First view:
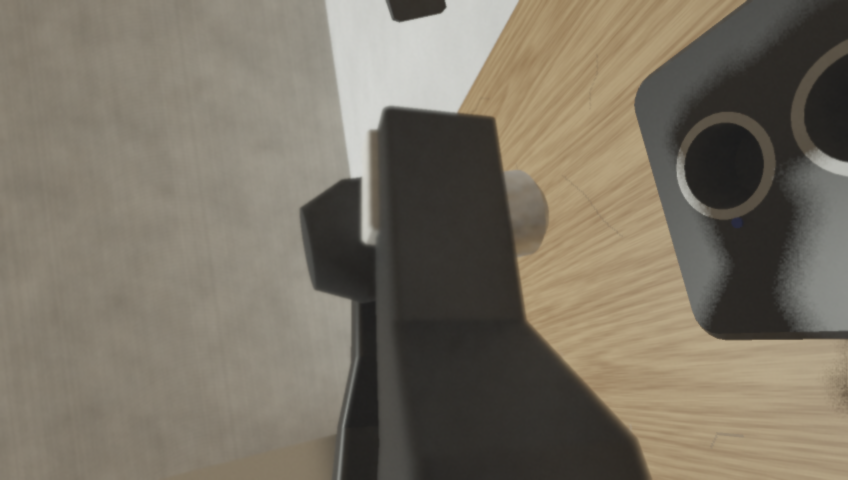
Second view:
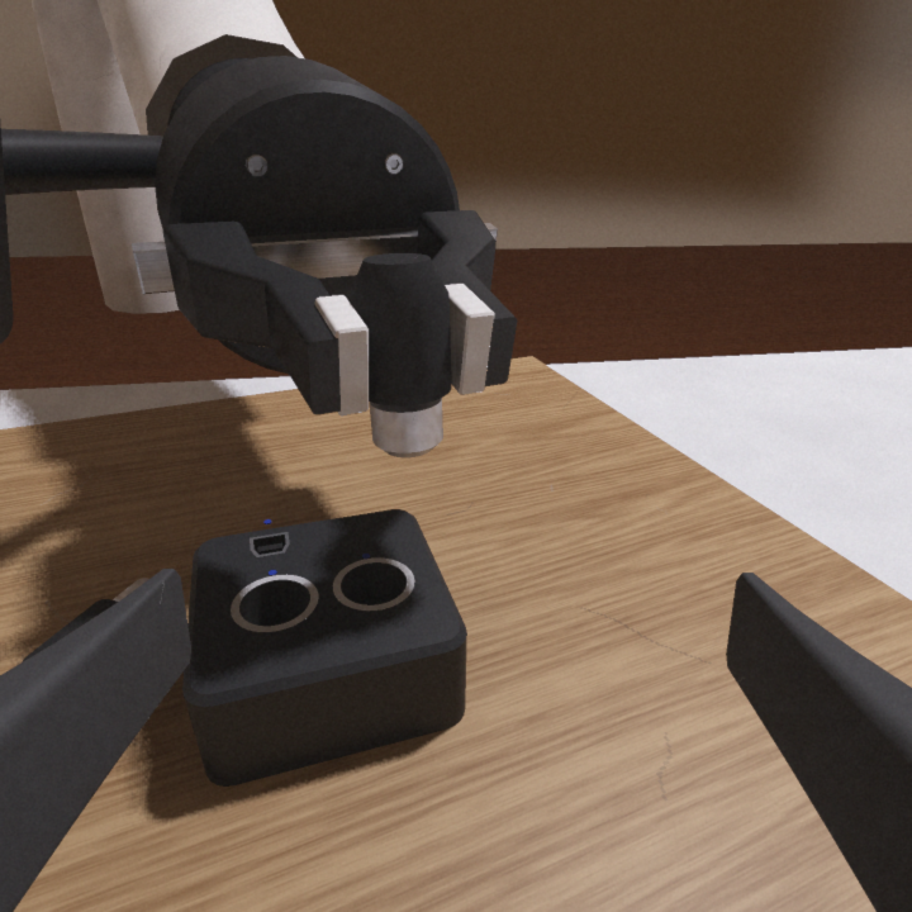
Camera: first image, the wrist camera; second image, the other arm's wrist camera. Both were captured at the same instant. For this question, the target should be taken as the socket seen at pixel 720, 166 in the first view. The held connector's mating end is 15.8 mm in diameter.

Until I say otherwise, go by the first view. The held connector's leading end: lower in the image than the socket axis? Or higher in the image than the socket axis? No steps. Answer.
Lower
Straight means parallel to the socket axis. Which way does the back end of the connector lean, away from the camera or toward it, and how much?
Toward the camera, 1.7 degrees.
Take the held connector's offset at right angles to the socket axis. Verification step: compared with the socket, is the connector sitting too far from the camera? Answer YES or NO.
YES
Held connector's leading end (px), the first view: (531, 211)
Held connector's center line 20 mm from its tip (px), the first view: (431, 227)
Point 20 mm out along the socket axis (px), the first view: (634, 176)
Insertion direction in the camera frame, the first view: [0.95, -0.13, 0.30]
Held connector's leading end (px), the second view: (408, 446)
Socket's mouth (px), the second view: (374, 582)
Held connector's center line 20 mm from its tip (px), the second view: (403, 361)
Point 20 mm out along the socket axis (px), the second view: (369, 515)
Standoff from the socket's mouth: 35.5 mm
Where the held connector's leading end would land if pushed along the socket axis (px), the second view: (412, 571)
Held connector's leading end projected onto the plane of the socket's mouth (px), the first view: (680, 191)
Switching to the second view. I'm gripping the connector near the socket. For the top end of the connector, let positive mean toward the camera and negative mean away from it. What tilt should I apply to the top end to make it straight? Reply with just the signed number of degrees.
2.0
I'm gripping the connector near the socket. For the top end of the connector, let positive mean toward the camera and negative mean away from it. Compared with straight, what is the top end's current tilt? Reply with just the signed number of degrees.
-2.0
